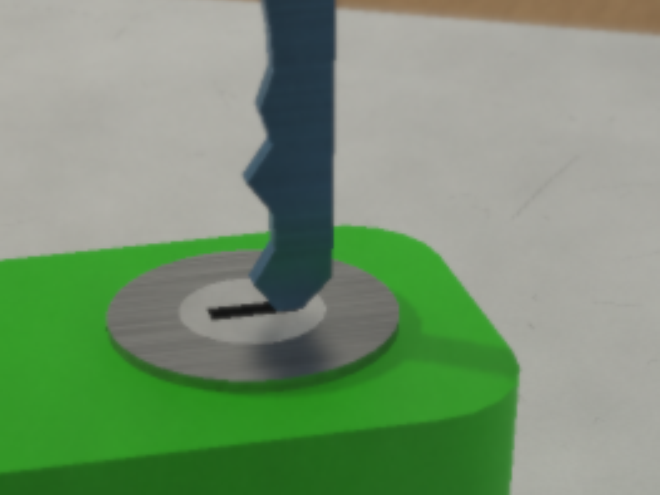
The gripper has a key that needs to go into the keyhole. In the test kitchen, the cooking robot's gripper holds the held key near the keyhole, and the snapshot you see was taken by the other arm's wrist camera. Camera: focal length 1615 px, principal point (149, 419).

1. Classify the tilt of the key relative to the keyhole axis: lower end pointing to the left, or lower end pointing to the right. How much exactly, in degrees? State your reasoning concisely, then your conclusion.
Lower end at (287, 304)
20 mm back along its center line: (287, 103)
If it were straight, that would be at (287, 103)
The difference has a component of 0.0 px to the right
At about 11.25 px/mm, that's 0.0 / 11.25 = 0.0 mm
Its rear end leans asin(0.0 / 20) = 0° that way
Answer: 0°
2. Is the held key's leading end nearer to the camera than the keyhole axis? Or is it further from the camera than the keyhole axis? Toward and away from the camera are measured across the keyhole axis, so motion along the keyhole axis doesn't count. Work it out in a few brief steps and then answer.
Lower end at (287, 304), keyhole at (252, 310)
Gap along the axis ≈ 1.1 mm
Pushed straight in, it lands at (287, 315)
Its miss has a component of 5.4 px nearer to the camera
Scale that way ≈ 4.65 px/mm
Offset = 5.4 / 4.65 = 1.2 mm
Answer: Nearer
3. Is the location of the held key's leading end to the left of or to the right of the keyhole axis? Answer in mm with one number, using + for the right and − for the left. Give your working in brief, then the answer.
Lower end at (287, 304), keyhole at (252, 310)
Gap along the axis ≈ 1.1 mm
Pushed straight in, it lands at (287, 315)
Its miss has a component of 35.4 px to the right
Scale that way ≈ 10.42 px/mm
Offset = 35.4 / 10.42 = 3.4 mm
Answer: 3.4
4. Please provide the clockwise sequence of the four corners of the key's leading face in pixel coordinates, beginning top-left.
(272, 300), (297, 298), (303, 308), (277, 311)
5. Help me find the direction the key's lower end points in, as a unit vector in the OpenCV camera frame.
[0.04, 0.86, 0.50]
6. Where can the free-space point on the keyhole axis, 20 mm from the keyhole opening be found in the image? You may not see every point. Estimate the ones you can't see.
(249, 111)
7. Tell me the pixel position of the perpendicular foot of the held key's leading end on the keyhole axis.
(252, 299)
